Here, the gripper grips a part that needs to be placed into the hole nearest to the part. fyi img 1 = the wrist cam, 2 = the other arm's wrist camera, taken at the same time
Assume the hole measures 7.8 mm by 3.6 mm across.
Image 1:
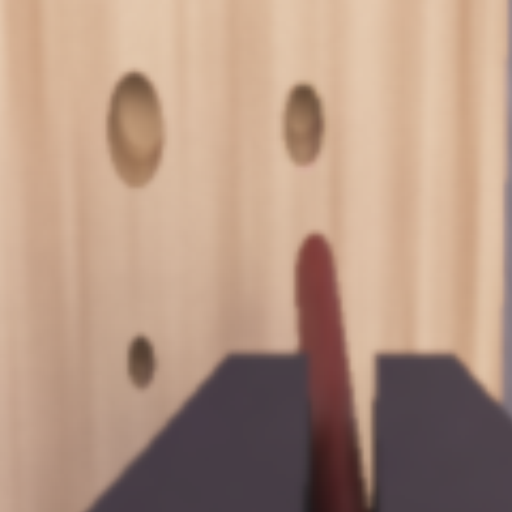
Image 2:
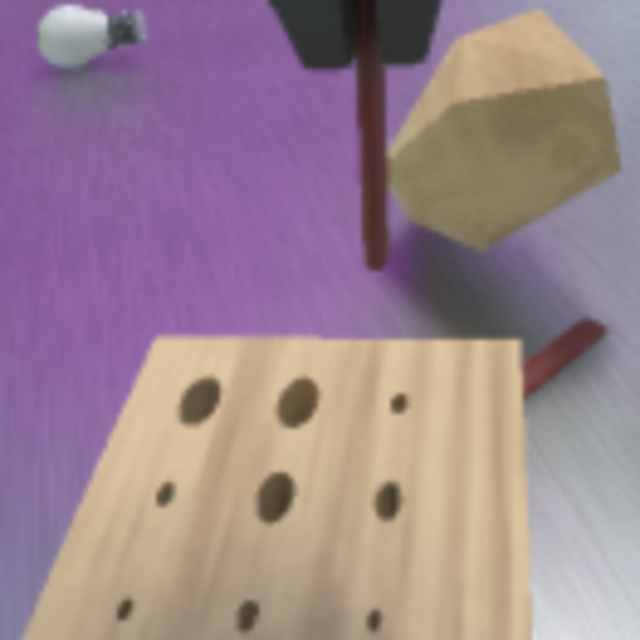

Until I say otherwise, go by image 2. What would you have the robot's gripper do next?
It's lined up and straight, so guide it straight in.
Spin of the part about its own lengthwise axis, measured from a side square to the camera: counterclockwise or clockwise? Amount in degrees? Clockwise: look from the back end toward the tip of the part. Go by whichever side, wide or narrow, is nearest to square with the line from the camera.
Unclear from this view: probably between 27.0 degrees clockwise and 6.0 degrees counterclockwise. A closer look or another angle would help.
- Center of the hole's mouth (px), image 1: (303, 127)
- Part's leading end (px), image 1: (315, 280)
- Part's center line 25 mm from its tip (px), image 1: (335, 466)
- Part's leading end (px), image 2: (376, 256)
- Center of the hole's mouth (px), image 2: (388, 499)
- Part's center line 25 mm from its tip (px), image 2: (368, 40)
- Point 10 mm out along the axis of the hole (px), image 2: (386, 436)
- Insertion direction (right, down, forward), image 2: [0.05, 0.81, 0.58]
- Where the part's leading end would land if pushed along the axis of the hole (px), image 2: (386, 498)
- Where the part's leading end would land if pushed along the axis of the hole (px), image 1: (301, 126)
